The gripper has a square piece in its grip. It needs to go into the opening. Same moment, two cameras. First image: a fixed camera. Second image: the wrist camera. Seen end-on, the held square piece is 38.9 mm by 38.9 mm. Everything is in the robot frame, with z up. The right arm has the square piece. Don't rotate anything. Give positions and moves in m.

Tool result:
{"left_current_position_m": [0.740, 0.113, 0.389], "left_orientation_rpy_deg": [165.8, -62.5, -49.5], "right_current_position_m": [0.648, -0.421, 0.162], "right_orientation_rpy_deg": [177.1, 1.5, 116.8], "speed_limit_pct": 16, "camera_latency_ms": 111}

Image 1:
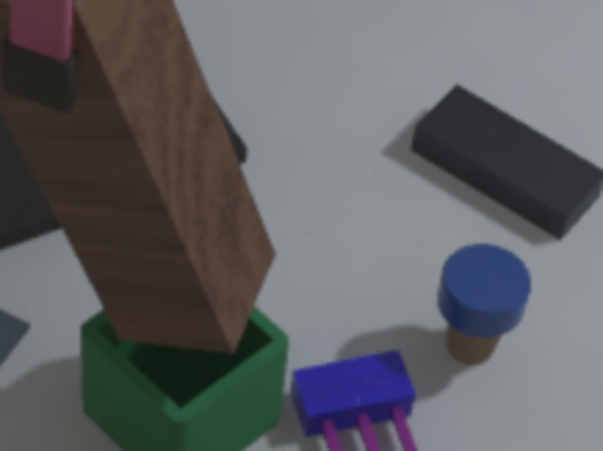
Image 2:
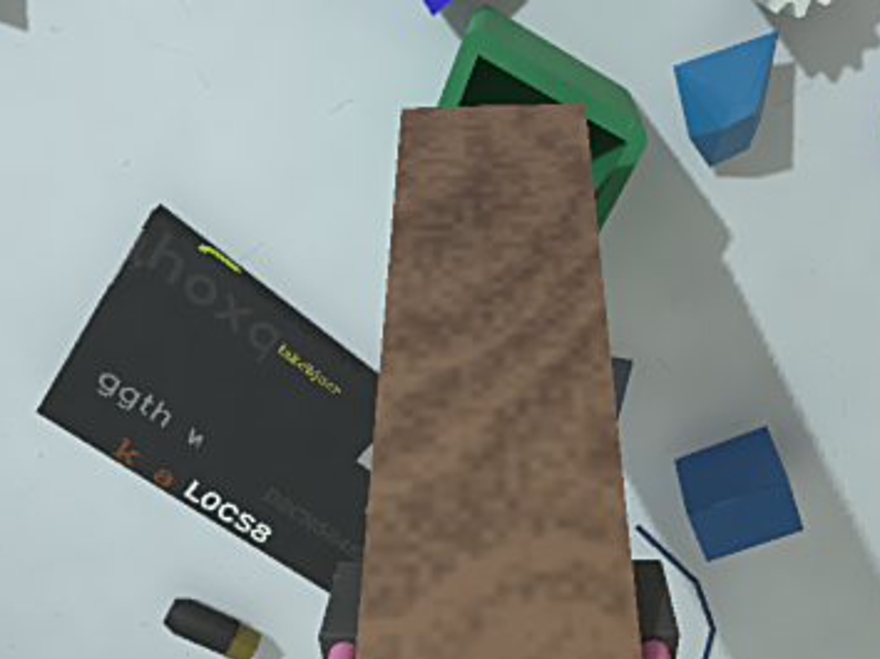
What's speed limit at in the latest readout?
16%
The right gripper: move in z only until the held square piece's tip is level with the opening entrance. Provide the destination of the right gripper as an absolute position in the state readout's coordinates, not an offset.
[0.648, -0.421, 0.148]
